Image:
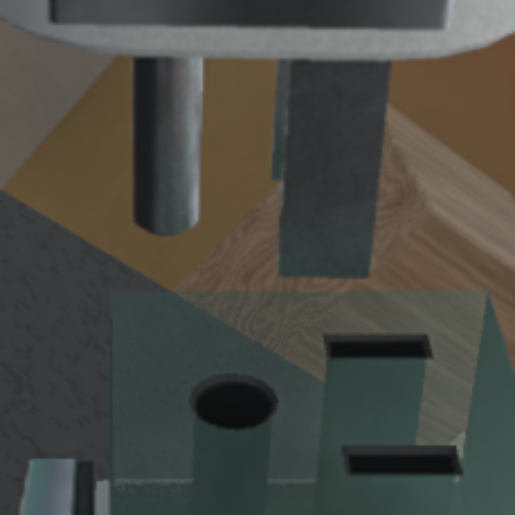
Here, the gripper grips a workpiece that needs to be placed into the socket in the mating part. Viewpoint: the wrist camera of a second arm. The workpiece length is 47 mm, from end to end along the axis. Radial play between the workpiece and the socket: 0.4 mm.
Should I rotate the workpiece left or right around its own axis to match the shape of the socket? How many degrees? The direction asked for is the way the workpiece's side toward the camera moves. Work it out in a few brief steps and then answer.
Across its tip, its midline runs from [133, 221] to [359, 225]
Matched to the socket, that would run from [133, 223] to [359, 223]
So it's rolled about 2° left
Answer: 2° right
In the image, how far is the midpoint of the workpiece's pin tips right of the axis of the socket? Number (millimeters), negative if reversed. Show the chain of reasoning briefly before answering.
Tip at [246, 223], socket at [316, 400]
Gap along the axis ≈ 8.6 mm
Pushed straight in, it lands at [241, 319]
Its miss has a component of 80.2 px left
Scale that way ≈ 13.73 px/mm
Offset = 80.2 / 13.73 = 5.8 mm
Answer: -5.8
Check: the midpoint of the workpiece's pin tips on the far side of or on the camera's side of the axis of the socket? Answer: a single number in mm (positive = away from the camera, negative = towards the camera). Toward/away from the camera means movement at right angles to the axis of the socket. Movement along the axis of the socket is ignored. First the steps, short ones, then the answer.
Tip at [246, 223], socket at [316, 400]
Gap along the axis ≈ 8.6 mm
Pushed straight in, it lands at [241, 319]
Its miss has a component of 75.9 px away from the camera
Scale that way ≈ 8.36 px/mm
Offset = 75.9 / 8.36 = 9.1 mm
Answer: 9.1
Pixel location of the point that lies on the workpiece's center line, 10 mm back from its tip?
[252, 101]
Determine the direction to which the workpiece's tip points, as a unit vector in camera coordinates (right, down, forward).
[0.00, 0.82, 0.57]
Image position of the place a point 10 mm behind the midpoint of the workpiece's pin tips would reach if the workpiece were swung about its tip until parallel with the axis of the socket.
[252, 101]
